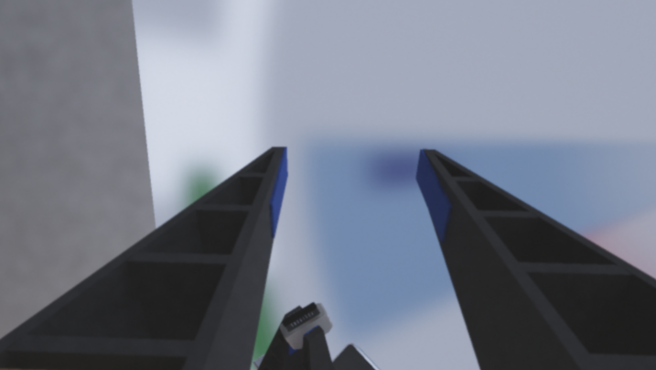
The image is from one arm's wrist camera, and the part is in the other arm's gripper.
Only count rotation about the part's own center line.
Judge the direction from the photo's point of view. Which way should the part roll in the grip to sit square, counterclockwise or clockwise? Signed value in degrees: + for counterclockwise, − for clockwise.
14
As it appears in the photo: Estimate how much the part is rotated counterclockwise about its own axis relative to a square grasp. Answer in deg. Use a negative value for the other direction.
-14
